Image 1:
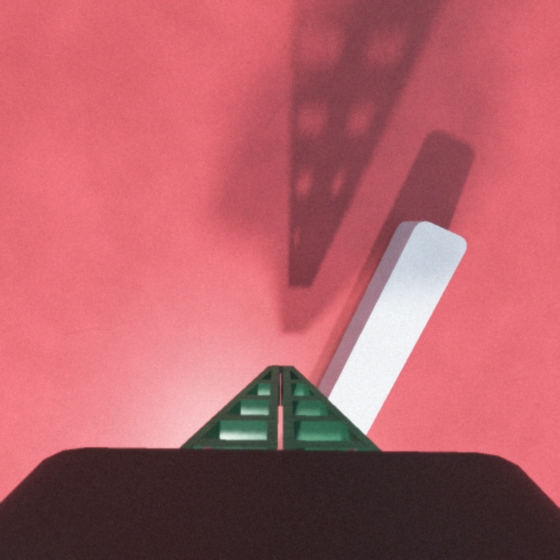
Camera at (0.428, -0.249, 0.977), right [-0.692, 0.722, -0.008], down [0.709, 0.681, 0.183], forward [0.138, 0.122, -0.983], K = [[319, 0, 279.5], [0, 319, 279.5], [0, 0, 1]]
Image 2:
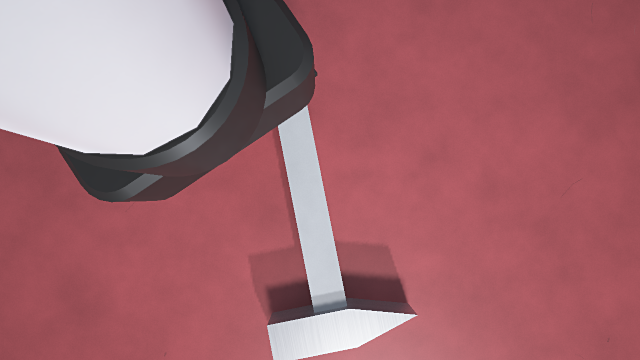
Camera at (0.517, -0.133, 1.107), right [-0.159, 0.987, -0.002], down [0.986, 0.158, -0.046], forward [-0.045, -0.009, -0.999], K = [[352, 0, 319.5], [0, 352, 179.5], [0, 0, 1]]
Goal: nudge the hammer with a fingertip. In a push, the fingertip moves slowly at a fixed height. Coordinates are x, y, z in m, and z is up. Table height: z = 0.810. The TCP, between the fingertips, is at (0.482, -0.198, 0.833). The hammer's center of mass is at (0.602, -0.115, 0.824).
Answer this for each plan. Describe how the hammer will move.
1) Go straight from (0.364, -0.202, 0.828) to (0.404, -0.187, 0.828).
It slides along with almost no turn.
